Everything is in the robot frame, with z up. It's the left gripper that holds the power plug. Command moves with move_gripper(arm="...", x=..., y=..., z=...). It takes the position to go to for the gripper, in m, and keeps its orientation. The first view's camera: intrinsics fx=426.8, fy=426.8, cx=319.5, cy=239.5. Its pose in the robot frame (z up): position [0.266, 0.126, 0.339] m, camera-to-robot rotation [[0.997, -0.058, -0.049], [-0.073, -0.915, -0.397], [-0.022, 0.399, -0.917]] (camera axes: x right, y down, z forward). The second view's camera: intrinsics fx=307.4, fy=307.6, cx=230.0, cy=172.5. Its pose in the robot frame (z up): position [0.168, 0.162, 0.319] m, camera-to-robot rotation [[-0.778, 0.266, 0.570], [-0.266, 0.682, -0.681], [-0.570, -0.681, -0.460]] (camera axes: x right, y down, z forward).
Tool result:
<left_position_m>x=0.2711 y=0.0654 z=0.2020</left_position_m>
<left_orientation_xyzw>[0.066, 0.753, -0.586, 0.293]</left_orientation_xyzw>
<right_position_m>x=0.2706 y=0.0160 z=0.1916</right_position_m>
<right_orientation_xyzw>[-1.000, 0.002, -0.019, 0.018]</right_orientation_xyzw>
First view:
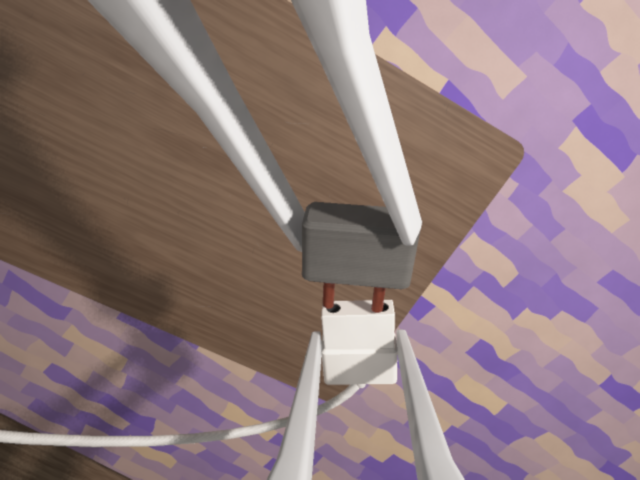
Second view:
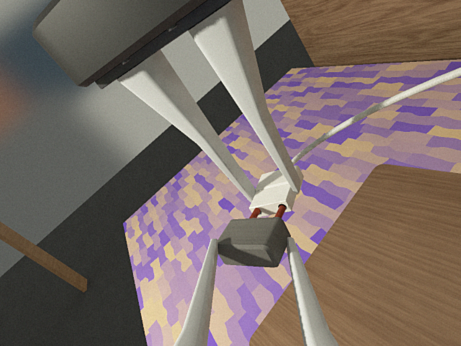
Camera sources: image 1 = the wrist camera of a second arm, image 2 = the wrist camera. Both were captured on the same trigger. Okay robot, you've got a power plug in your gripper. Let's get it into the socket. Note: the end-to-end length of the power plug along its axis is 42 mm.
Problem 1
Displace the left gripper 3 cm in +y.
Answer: move_gripper(arm="left", x=0.2711, y=0.0954, z=0.2020)

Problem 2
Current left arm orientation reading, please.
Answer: [0.066, 0.753, -0.586, 0.293]
